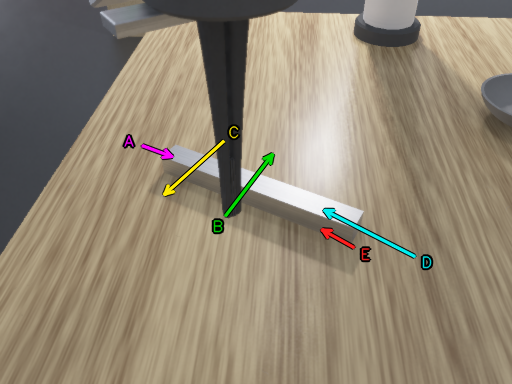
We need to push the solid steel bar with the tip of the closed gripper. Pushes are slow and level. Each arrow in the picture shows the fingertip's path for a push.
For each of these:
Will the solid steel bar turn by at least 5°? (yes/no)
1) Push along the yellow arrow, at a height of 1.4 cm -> yes
